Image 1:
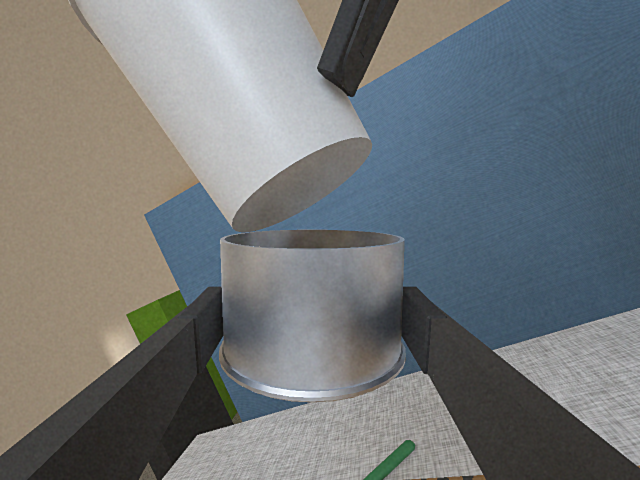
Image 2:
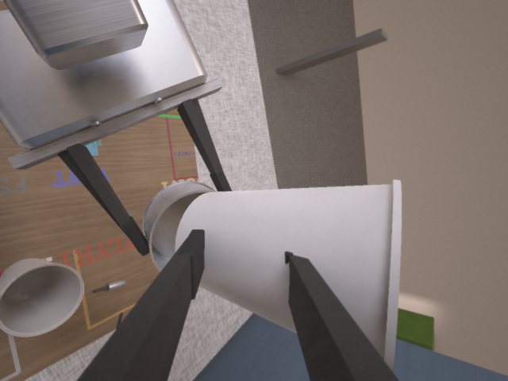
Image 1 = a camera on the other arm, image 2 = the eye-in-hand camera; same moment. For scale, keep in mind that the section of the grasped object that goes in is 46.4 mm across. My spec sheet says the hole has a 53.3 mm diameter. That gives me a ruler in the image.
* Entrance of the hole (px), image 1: [312, 236]
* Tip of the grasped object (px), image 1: [303, 190]
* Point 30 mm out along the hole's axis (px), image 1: [312, 138]
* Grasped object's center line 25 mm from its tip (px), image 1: [261, 122]
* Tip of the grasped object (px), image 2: [209, 237]
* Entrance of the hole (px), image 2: [201, 238]
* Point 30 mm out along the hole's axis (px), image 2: [219, 259]
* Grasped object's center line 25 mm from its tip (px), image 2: [251, 245]
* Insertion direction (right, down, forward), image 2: [-0.44, -0.14, 0.89]
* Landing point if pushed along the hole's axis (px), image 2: [201, 229]
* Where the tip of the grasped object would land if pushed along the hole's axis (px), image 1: [304, 238]
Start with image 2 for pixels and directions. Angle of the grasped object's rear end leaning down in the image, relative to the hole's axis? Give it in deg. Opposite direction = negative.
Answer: -1
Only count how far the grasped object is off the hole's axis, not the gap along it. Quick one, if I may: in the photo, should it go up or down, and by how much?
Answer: Down, 5 mm
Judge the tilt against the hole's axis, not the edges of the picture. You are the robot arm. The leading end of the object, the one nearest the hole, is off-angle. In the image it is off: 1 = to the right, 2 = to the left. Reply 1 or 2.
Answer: 2
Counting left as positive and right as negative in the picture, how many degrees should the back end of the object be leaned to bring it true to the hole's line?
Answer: 34°
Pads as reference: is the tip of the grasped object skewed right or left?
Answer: Left
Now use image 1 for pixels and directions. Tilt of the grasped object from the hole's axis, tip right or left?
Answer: Right
